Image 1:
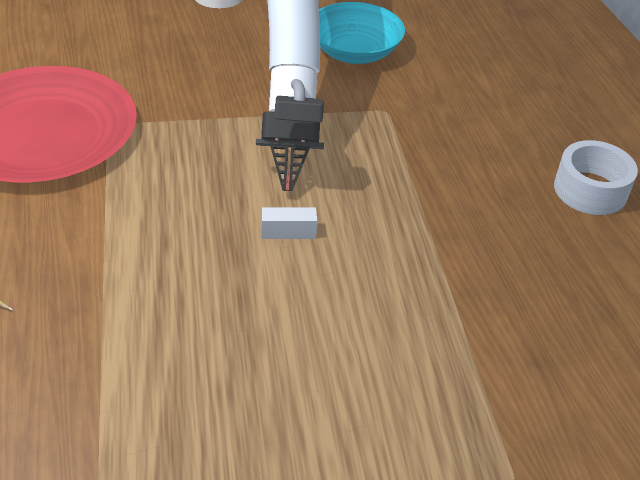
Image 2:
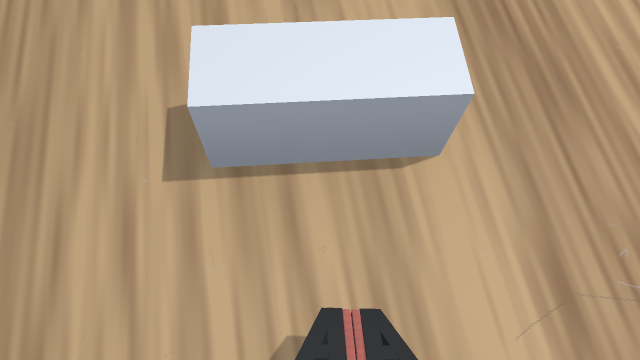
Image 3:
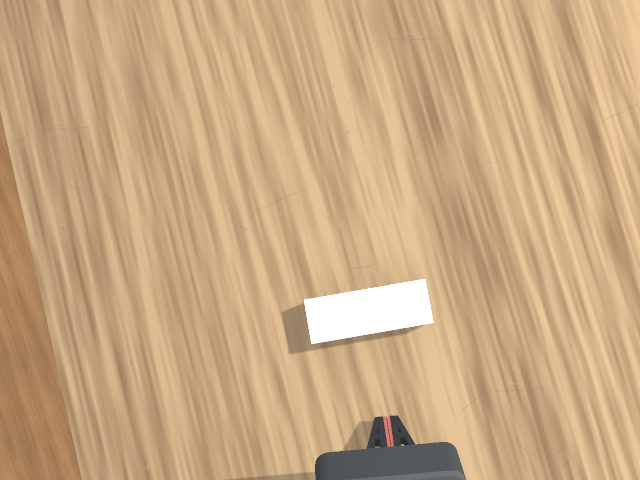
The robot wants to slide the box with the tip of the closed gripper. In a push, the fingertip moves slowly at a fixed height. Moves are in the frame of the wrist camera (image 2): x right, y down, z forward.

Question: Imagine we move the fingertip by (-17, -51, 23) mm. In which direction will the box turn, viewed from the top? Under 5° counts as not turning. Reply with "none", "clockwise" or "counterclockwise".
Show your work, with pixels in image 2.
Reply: The push goes from (350, 318) to (282, 103).
In image 2, it goes mostly up.
The center of mass is at (326, 96).
The push's line passes left of the center of mass.
Pushing up, left of the center of mass, turns it clockwise.
Answer: clockwise
